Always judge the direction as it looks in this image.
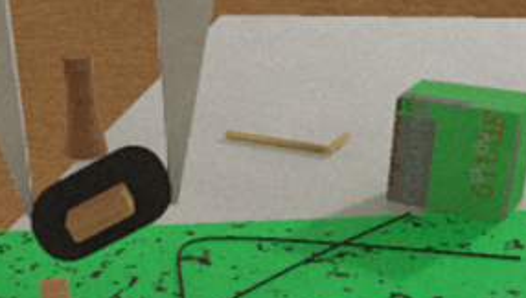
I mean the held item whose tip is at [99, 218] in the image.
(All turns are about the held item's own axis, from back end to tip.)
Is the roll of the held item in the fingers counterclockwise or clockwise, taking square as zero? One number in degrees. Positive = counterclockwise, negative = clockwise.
22
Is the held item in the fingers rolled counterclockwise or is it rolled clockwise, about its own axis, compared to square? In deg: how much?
counterclockwise, 22°
